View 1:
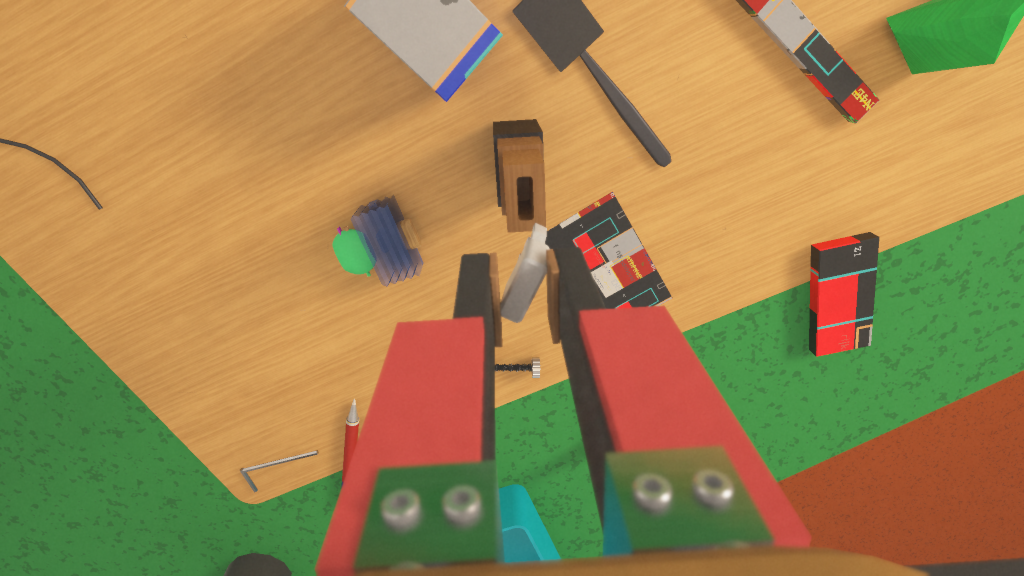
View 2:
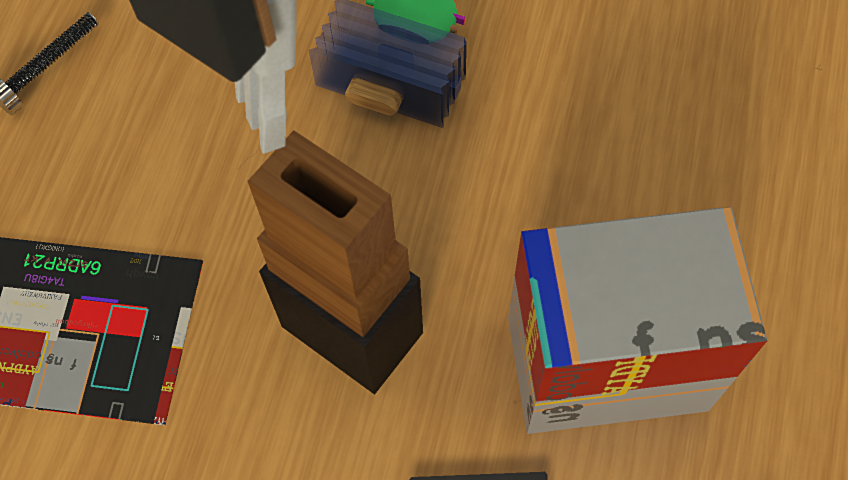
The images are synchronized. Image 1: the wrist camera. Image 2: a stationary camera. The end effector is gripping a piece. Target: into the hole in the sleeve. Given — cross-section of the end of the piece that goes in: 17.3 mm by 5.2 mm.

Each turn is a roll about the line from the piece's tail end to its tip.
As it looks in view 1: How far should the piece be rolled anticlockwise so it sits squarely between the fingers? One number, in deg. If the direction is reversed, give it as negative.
28
